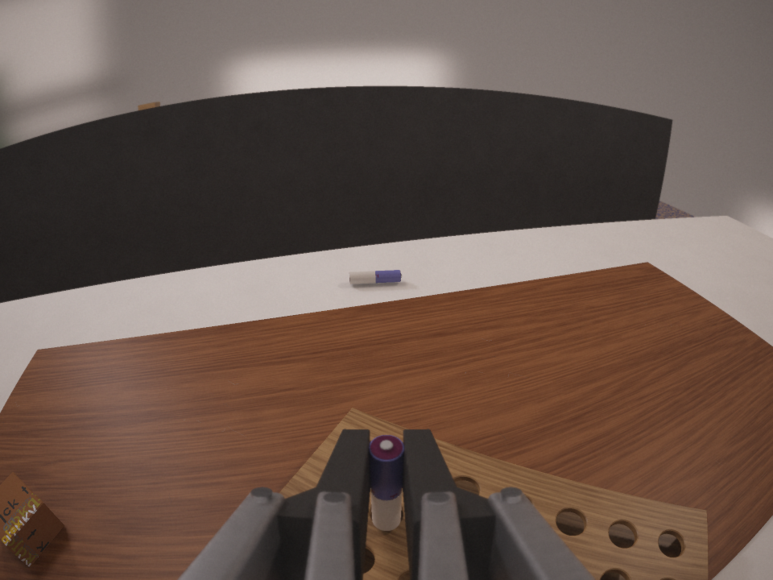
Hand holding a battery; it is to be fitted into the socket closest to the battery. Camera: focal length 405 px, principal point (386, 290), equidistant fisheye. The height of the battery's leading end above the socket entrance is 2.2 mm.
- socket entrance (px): (386, 511)
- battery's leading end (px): (386, 519)
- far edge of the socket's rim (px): (386, 497)
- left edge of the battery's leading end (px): (372, 519)
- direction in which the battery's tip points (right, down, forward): [0.00, 0.88, 0.47]
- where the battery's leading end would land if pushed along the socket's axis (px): (386, 522)
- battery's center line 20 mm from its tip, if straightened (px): (386, 491)
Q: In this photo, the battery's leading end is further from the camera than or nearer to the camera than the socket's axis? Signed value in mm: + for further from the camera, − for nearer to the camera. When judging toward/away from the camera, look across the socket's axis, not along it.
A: -4.7
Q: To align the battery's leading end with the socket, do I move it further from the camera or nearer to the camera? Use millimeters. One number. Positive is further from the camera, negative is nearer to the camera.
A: 4.7
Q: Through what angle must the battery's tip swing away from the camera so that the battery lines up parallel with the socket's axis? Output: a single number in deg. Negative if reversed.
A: 1
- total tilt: 1 degree
